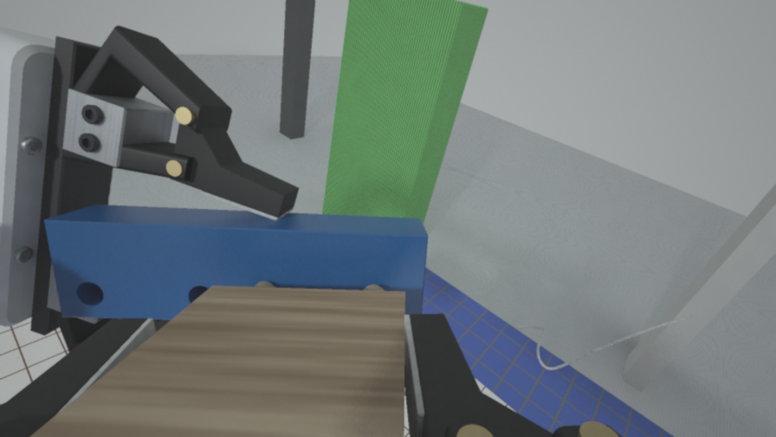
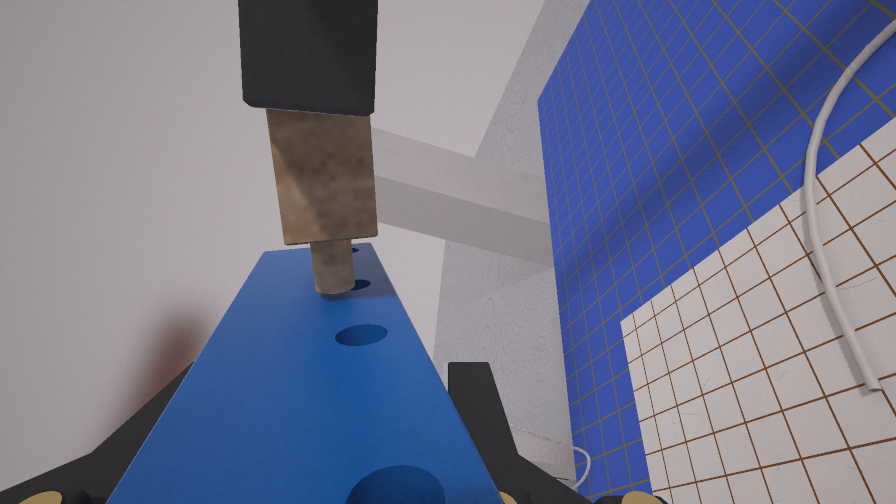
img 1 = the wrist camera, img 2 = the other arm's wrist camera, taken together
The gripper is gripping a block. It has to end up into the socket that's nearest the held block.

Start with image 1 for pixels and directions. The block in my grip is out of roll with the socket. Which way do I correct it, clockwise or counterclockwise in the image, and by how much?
Clockwise, by 2°.
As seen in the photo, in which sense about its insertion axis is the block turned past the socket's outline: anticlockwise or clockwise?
anticlockwise
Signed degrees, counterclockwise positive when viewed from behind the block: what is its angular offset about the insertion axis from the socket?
+2
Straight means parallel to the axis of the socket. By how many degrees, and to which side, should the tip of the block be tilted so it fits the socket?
5° to the left
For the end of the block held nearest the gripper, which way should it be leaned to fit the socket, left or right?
right
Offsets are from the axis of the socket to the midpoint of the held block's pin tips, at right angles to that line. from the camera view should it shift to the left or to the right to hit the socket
to the right
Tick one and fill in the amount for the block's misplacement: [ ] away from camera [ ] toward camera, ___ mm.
Toward camera, 2.3 mm
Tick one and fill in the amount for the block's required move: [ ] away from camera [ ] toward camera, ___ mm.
Away from camera, 2.3 mm
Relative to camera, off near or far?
Near
